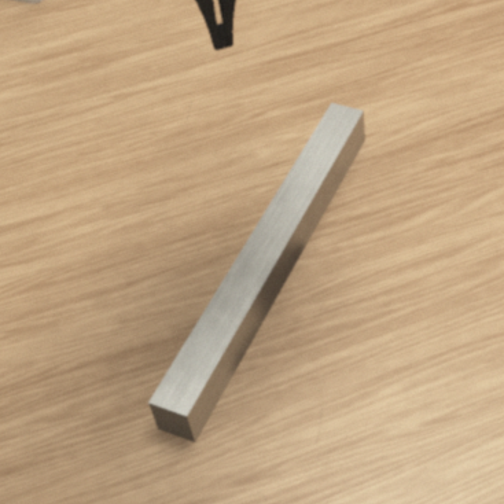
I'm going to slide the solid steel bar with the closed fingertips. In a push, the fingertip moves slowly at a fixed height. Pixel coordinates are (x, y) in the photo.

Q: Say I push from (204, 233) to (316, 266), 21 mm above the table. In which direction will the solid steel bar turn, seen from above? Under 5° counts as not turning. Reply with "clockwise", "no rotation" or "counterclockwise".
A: counterclockwise
